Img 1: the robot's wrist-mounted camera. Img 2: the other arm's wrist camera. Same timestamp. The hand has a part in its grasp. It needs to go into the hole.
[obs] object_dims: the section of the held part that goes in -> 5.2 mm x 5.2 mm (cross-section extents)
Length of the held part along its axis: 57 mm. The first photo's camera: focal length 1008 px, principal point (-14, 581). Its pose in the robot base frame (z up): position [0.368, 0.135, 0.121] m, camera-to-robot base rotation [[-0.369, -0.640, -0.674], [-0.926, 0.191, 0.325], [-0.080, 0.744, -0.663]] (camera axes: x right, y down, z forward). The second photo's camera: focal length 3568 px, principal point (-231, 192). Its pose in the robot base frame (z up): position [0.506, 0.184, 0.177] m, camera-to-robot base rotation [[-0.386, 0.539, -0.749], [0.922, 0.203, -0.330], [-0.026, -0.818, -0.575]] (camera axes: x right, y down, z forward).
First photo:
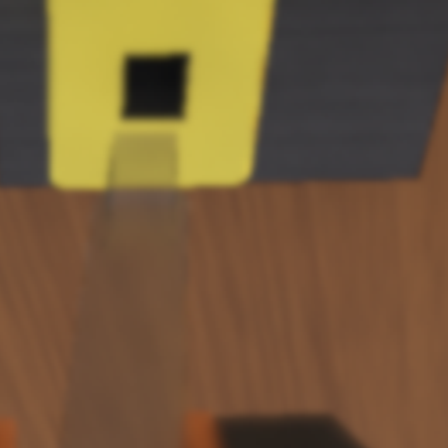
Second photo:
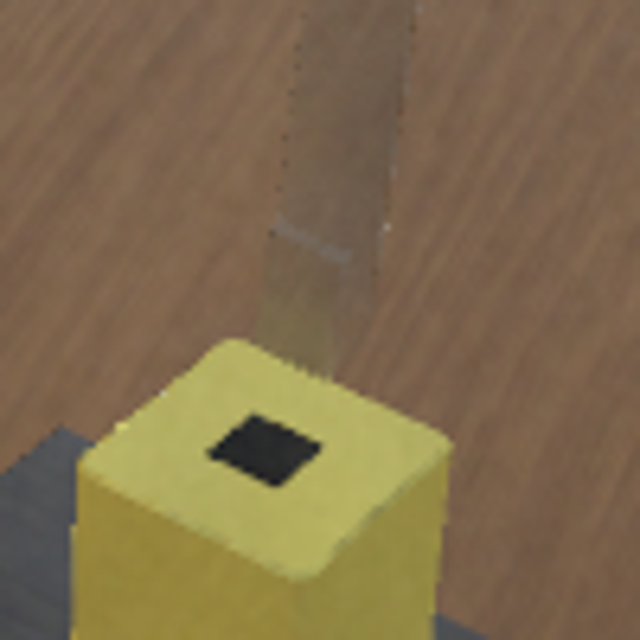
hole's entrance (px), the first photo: (154, 87)
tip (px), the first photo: (144, 162)
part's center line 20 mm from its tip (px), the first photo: (133, 296)
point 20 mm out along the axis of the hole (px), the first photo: (163, 204)
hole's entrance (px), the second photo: (265, 450)
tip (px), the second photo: (310, 346)
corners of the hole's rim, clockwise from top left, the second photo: (205, 454), (254, 413), (324, 446), (276, 488)
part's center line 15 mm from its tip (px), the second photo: (338, 156)
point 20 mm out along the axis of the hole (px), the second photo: (282, 195)
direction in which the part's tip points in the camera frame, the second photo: [-0.02, 0.79, 0.61]
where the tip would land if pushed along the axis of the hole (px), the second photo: (304, 432)
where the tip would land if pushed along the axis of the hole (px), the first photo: (142, 124)
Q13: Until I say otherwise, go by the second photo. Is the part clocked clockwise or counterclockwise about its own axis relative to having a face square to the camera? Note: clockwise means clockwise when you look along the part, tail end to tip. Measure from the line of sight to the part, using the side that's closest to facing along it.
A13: clockwise
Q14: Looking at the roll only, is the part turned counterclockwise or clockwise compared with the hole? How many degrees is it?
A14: 0.1 deg counterclockwise
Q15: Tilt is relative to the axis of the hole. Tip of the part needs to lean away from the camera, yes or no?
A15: No
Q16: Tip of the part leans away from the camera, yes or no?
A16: Yes
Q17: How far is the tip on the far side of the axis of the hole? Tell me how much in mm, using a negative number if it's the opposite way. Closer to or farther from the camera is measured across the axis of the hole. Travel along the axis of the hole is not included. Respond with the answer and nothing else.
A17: 2
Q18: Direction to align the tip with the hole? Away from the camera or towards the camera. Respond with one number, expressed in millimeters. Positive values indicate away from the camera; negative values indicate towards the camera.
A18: -2
